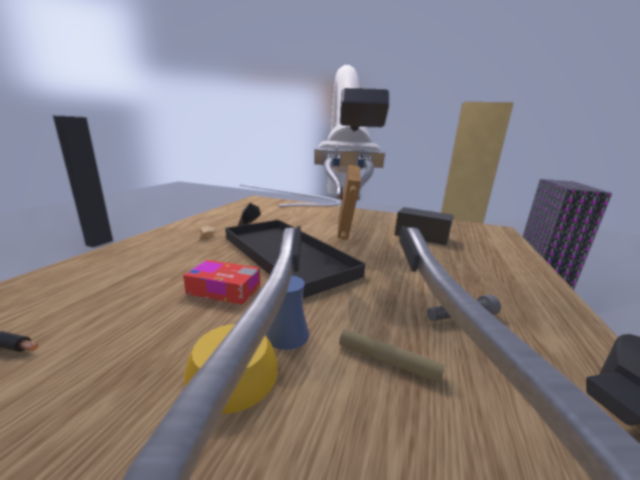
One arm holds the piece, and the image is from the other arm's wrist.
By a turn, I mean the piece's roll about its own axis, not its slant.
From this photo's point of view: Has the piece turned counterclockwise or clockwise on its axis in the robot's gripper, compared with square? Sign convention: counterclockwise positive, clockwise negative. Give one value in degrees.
-6
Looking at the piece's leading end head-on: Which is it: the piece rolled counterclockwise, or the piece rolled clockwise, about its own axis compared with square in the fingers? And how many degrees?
clockwise, 6°
